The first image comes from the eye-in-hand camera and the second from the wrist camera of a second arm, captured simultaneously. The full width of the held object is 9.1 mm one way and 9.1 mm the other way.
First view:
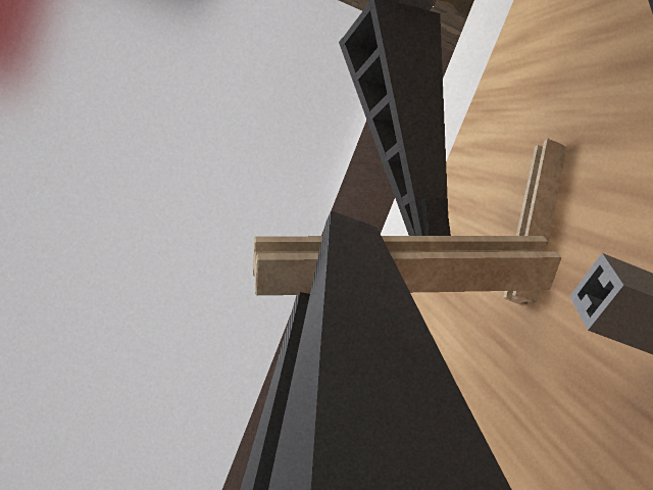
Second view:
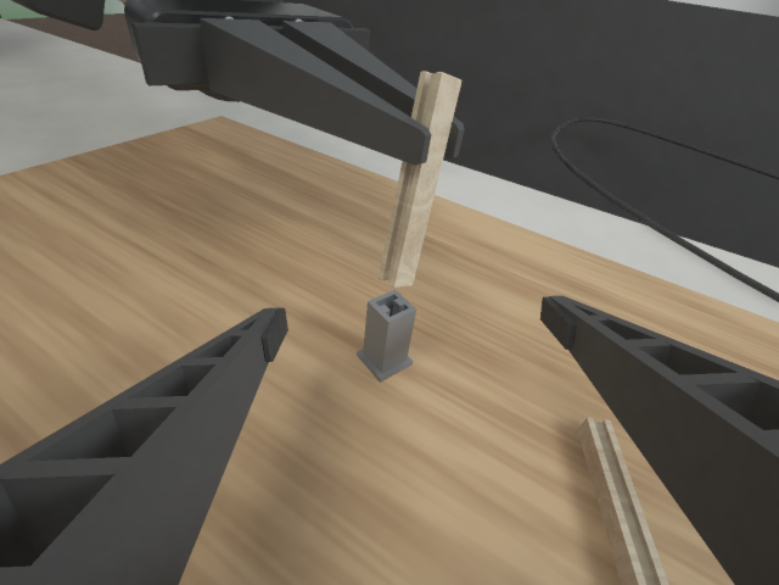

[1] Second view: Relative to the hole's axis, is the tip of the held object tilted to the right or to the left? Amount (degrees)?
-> 4° left
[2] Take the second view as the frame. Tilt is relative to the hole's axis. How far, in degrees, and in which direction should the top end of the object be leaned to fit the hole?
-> 4° to the left
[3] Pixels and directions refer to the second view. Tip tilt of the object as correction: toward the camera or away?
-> As correction, the tip should be tilted 20° away from the camera.
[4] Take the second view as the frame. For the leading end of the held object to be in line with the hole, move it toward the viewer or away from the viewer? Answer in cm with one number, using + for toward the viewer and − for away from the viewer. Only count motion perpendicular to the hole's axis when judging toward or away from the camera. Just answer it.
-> -0.23
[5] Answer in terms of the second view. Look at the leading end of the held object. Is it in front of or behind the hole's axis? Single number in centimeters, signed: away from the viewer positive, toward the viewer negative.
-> -0.23
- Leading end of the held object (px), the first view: (547, 262)
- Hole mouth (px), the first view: (594, 290)
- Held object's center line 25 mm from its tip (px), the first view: (447, 263)
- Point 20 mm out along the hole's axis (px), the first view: (521, 262)
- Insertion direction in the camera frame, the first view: [0.92, 0.34, 0.17]
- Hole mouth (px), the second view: (392, 305)
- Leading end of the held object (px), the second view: (395, 282)
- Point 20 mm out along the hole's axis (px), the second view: (398, 264)
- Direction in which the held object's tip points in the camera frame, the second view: [-0.20, 0.91, 0.35]
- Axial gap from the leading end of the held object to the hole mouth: 1.34 cm
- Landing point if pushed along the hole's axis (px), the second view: (391, 309)
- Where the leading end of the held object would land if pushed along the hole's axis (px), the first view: (596, 281)
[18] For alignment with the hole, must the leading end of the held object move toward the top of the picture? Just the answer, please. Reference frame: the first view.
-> No
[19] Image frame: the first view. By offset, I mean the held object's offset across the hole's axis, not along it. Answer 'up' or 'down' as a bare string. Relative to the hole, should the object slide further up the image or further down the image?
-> down
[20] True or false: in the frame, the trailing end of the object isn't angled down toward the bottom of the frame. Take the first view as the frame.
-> False
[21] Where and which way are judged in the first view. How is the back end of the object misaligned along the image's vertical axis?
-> Tilted down
